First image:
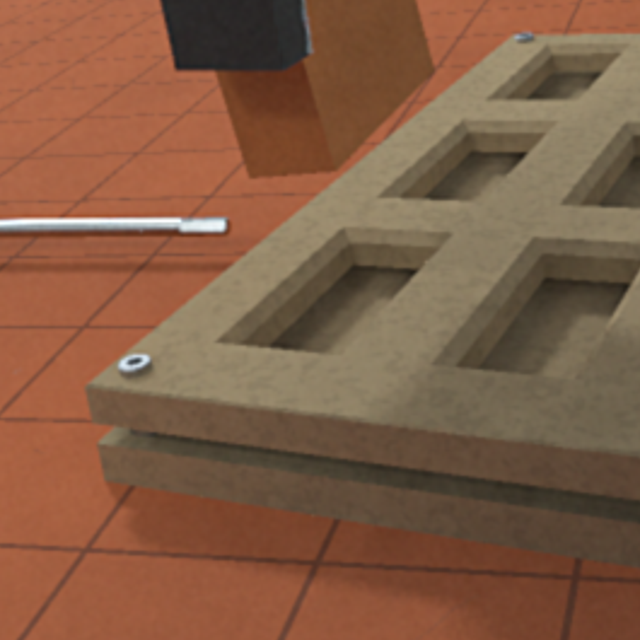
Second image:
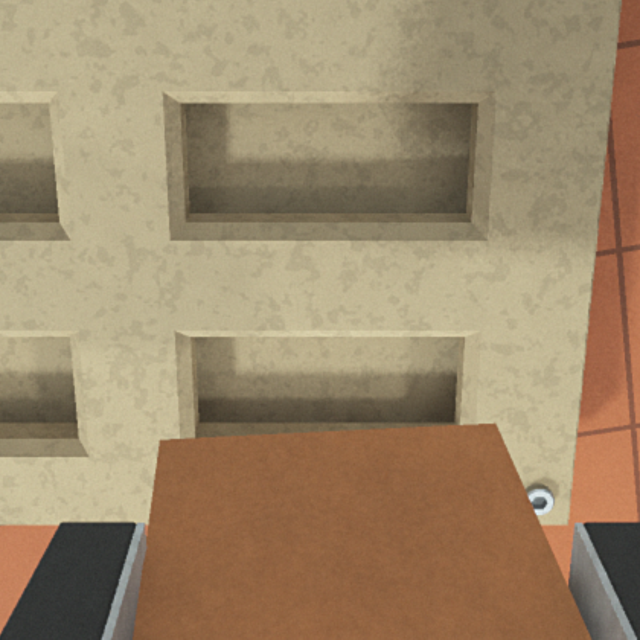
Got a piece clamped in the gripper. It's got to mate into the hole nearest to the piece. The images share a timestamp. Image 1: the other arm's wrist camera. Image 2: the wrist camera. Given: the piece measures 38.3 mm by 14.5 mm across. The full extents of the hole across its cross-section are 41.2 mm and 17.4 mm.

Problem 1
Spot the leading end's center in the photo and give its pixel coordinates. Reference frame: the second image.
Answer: (329, 481)
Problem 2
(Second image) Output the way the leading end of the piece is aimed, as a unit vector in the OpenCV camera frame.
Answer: [-0.08, -0.38, 0.92]
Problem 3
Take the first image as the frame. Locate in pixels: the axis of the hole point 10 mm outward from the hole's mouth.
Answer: (333, 226)
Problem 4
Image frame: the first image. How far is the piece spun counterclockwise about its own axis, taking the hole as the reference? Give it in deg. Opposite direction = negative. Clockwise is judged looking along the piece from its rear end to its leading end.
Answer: 0
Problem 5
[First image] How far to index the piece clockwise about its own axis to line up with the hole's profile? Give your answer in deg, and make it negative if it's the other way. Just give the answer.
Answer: 0
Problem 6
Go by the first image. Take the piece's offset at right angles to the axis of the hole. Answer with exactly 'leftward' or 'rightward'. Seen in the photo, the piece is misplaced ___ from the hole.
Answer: rightward
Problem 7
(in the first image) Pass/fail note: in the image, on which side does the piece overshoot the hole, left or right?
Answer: Right
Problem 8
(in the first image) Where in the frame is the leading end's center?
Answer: (347, 122)
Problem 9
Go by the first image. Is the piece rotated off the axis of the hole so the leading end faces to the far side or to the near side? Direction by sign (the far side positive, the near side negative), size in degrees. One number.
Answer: 1
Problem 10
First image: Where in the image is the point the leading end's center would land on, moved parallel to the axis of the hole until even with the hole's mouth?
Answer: (370, 285)
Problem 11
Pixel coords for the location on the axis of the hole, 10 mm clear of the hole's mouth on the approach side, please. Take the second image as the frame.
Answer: (329, 433)
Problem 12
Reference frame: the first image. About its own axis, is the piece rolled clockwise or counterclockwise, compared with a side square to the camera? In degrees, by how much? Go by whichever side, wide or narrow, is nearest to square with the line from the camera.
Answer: Clockwise, 31°
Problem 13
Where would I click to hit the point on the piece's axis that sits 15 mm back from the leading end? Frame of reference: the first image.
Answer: (321, 31)
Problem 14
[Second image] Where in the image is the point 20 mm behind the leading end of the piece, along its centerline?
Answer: (350, 631)
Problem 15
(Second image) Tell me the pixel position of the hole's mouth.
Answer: (327, 395)
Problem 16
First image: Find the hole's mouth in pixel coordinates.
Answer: (342, 284)
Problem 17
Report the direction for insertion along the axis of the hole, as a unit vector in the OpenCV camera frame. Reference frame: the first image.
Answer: [0.14, 0.95, 0.29]
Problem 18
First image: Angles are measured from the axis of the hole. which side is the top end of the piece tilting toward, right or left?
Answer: left
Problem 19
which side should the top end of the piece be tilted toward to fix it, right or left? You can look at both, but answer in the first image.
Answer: right
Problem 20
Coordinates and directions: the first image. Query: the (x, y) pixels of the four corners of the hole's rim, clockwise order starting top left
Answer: (231, 337), (348, 231), (439, 236), (334, 347)
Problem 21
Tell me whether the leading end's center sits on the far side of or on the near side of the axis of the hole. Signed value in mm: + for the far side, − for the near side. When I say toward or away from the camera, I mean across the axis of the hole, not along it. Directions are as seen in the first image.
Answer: -2.1
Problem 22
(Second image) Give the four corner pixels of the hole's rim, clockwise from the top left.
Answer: (188, 343), (467, 343), (461, 446), (193, 446)
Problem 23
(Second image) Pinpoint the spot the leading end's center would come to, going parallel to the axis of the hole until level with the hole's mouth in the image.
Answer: (325, 365)
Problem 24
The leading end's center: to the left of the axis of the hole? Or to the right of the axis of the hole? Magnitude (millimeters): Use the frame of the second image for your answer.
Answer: Left, 0.2 mm
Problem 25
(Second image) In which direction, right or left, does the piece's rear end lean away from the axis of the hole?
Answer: Right
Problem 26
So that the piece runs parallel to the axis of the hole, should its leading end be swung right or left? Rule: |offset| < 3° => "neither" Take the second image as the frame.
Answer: Right
